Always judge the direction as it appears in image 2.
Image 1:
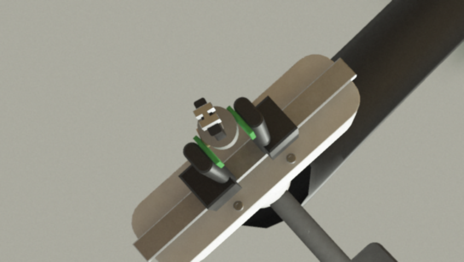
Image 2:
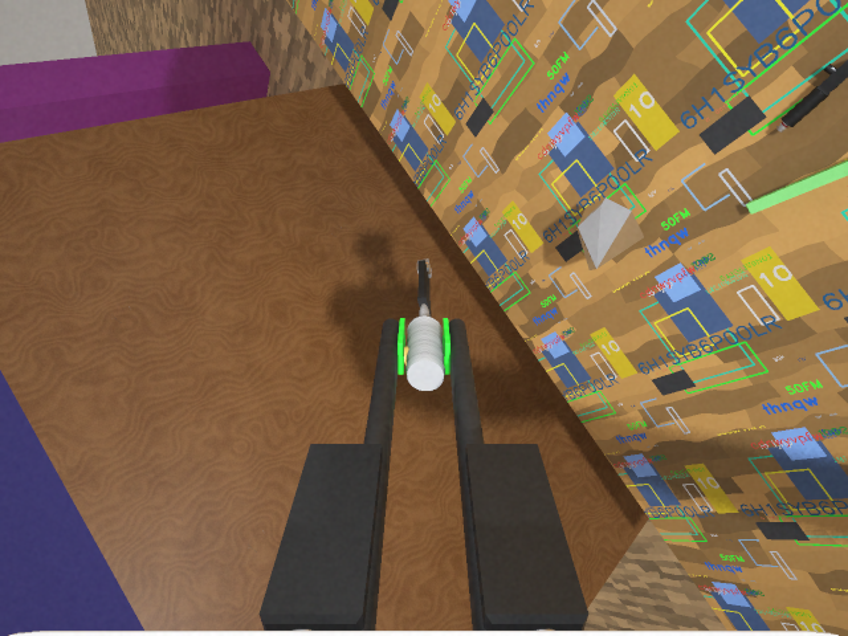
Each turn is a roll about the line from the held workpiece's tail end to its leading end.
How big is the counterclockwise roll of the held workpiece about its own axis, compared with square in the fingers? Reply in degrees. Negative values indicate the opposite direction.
13.6

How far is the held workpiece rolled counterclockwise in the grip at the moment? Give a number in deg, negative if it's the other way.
13.6
